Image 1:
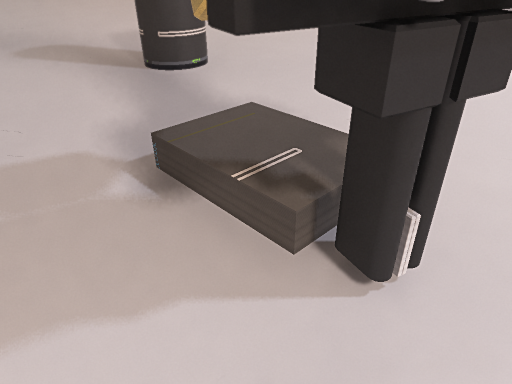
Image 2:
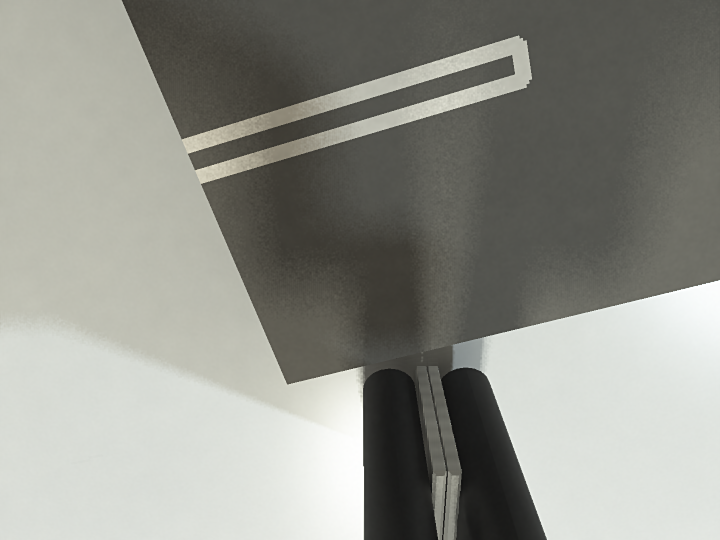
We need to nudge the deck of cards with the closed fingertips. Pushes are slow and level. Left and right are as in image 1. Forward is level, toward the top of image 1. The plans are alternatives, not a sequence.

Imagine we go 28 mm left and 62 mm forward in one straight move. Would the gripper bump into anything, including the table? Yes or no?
Yes

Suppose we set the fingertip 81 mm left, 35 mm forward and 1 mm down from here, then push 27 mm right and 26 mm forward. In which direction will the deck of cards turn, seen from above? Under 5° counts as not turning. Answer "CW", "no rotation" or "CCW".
CW

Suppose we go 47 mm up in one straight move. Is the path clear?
Yes.
